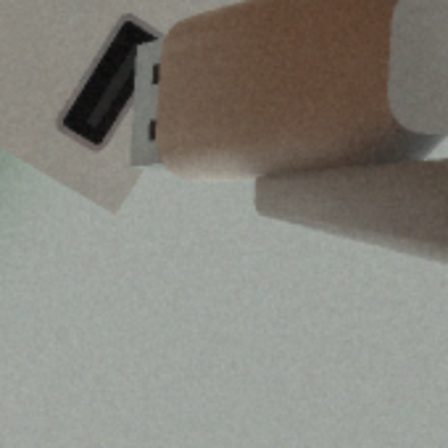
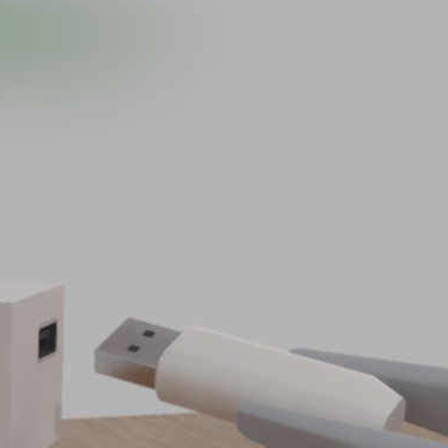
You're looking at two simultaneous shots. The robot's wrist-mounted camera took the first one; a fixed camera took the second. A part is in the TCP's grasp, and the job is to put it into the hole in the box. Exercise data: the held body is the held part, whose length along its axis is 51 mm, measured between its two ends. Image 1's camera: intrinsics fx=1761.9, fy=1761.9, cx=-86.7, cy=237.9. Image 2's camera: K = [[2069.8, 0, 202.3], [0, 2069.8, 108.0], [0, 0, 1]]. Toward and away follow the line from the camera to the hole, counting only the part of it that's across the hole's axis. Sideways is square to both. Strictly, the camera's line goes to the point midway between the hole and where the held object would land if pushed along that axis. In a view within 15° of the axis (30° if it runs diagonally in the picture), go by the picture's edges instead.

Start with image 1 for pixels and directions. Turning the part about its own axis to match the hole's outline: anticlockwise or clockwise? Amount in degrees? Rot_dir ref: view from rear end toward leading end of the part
Clockwise, 24°
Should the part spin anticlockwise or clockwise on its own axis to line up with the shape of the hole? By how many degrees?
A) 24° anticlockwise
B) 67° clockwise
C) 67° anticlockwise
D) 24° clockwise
D
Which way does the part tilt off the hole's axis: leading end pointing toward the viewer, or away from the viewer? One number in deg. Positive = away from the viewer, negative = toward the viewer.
11
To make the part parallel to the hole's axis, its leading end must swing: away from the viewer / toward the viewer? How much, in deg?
Toward, 11°
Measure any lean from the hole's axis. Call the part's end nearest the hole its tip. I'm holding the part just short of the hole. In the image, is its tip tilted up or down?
Down
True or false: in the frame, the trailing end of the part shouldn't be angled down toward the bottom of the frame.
False
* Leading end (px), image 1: [154, 108]
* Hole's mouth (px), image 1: [112, 83]
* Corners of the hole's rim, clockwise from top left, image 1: [126, 18], [164, 42], [98, 146], [60, 123]
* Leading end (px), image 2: [111, 344]
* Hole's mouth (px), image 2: [47, 340]
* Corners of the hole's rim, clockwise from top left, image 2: [38, 329], [56, 321], [55, 351], [38, 360]
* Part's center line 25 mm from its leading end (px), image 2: [245, 382]
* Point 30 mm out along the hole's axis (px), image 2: [222, 347]
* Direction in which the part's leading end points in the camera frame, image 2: [-0.89, -0.21, 0.40]
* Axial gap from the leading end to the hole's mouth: 11.0 mm
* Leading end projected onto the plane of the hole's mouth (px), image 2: [47, 341]
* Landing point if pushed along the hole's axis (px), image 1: [110, 82]
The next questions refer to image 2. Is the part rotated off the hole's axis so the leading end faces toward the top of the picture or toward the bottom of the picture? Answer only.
Up
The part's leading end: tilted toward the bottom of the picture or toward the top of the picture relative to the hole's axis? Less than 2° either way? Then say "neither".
Up
